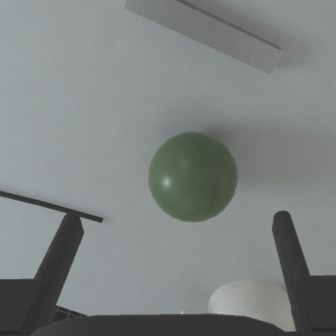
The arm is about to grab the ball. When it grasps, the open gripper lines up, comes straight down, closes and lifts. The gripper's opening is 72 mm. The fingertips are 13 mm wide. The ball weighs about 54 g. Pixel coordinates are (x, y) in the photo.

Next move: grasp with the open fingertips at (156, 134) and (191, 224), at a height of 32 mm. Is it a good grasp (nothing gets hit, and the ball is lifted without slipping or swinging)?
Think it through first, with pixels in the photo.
Way in: clear.
The fingers overlap it by 23 mm from their tips.
Width at the pads: 51 mm
Once gripped, the pads press on it about 20° from head-on.
Weight: about 54 g
Center of mass: (193, 176), 11 mm horizontally from the middle of where it's gripped
The pads can hold that.
Answer: Yes
